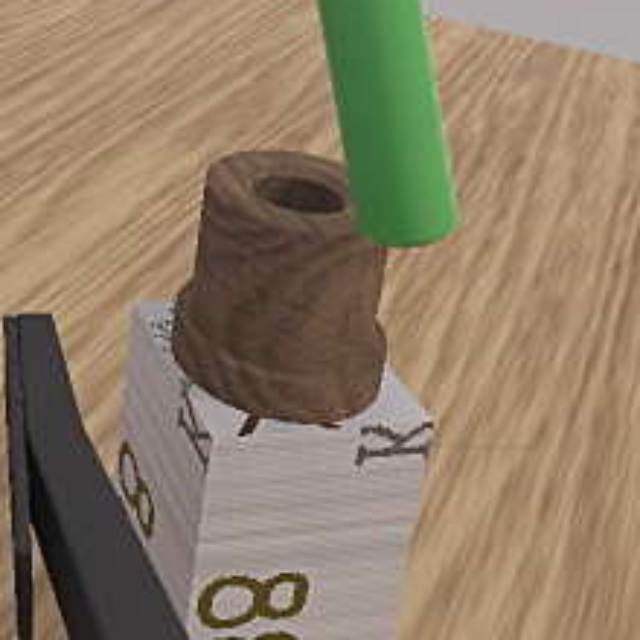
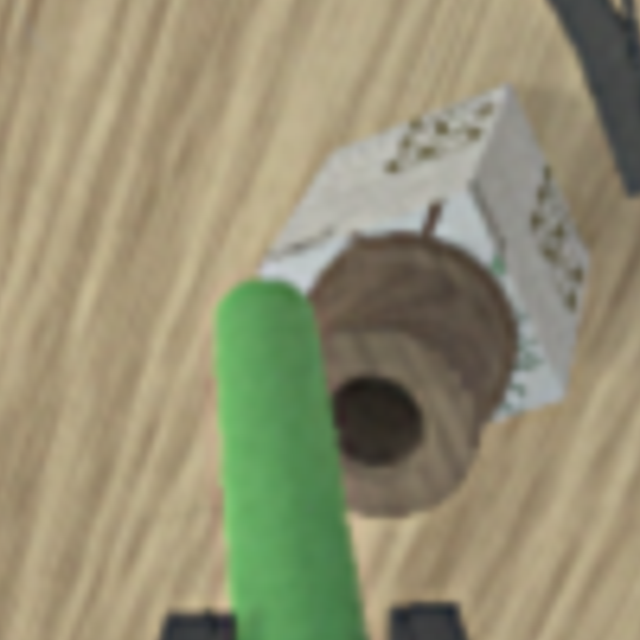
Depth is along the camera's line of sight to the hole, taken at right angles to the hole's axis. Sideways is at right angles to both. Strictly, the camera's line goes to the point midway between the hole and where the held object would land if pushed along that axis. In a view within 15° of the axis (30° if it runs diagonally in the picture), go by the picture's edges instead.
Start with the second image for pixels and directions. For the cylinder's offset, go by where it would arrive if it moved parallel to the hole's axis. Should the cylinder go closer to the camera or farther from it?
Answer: Farther
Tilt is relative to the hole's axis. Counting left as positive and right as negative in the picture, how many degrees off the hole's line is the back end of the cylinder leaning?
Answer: -17.6°
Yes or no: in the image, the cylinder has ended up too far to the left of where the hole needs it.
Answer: Yes
